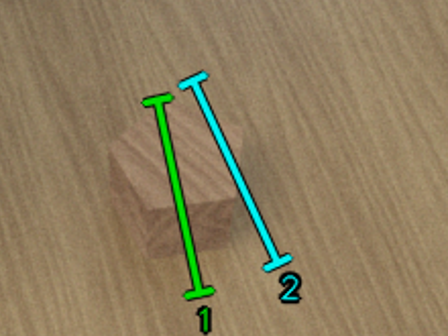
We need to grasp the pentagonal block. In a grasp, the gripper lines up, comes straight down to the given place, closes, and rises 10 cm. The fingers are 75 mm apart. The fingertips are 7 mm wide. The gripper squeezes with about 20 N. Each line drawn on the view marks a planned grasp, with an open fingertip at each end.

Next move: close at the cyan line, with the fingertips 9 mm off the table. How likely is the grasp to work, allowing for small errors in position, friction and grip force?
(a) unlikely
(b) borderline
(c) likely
a
